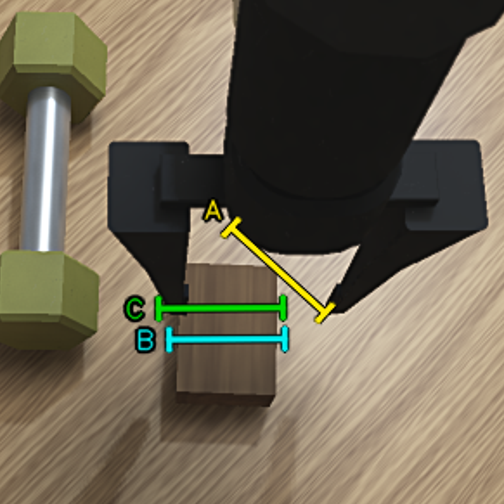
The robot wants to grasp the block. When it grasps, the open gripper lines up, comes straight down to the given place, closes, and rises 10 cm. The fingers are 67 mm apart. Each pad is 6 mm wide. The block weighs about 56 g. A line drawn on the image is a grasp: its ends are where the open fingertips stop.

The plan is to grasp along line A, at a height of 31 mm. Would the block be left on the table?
Yes.
